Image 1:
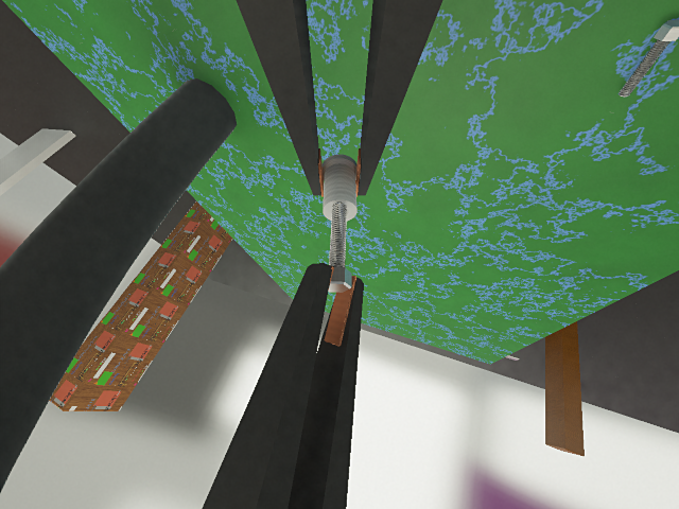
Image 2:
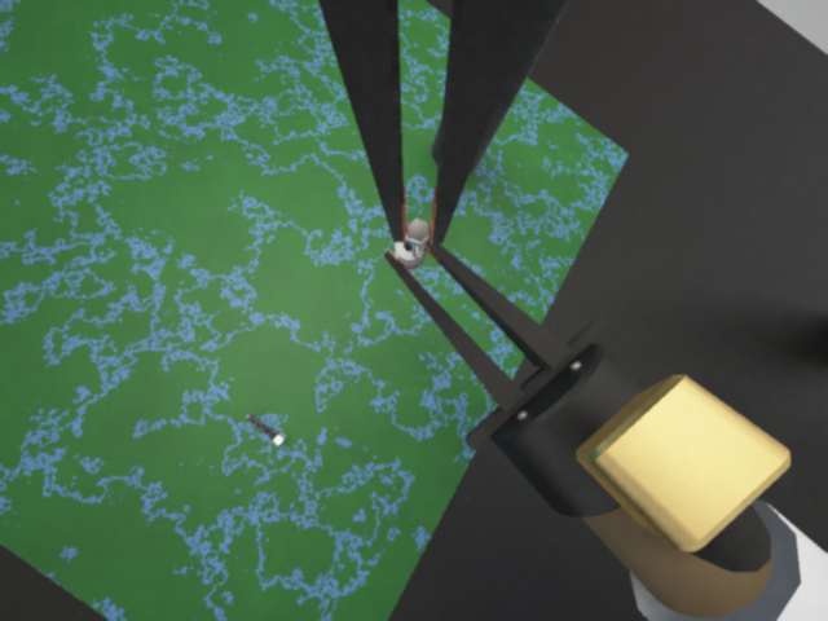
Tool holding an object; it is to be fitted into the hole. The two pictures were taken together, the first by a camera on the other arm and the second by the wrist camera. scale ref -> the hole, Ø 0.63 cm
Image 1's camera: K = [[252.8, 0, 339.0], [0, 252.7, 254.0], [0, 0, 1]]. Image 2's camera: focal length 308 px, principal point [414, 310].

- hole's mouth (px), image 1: [340, 211]
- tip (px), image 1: [339, 206]
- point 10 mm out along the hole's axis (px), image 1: [340, 230]
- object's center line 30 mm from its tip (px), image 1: [336, 273]
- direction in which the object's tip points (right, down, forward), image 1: [0.04, -0.88, 0.47]
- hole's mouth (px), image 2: [409, 245]
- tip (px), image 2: [417, 253]
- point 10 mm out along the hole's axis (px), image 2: [409, 241]
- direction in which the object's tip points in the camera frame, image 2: [0.00, 0.06, 1.00]
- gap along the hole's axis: 2.2 mm
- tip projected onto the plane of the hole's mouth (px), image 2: [417, 253]
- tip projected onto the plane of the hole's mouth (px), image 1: [339, 202]
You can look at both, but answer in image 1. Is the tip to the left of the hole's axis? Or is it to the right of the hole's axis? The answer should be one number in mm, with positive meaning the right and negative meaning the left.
-0.1
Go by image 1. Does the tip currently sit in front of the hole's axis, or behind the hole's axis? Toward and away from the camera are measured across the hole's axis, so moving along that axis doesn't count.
in front
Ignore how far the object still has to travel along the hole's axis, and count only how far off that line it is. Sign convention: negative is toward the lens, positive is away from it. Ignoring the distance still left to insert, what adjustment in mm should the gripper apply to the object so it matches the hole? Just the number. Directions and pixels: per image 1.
5.9
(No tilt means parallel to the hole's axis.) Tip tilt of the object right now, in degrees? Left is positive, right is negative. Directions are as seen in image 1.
-2°
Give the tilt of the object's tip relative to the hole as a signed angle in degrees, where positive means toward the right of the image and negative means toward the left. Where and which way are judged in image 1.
+2°
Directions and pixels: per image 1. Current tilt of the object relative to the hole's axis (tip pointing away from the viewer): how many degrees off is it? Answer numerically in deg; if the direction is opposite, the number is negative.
-2
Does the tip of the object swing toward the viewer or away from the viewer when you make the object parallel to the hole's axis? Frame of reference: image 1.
away
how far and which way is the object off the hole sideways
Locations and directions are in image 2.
4.1 mm right
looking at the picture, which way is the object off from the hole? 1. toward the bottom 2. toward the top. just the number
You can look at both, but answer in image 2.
1
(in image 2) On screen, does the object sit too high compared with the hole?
No
